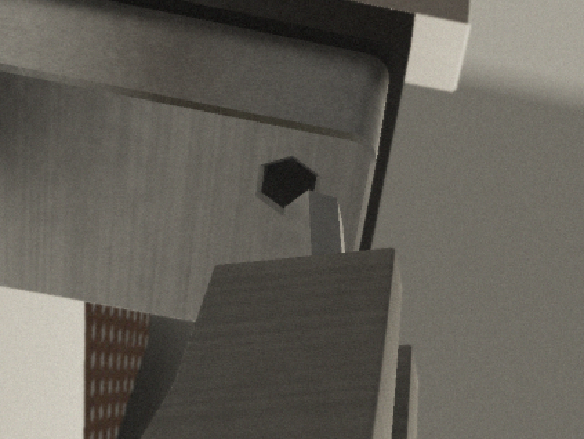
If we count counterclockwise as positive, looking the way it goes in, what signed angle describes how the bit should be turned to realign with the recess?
-19°
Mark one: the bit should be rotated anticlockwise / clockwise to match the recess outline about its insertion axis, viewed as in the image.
clockwise
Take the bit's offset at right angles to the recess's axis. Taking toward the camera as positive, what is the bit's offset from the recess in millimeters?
8 mm
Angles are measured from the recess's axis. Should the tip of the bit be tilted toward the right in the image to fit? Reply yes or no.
yes
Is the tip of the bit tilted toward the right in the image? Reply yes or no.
no
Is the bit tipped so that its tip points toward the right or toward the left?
Its tip points toward the left.
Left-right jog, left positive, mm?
5 mm
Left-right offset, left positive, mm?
-5 mm
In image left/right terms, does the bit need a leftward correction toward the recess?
Yes
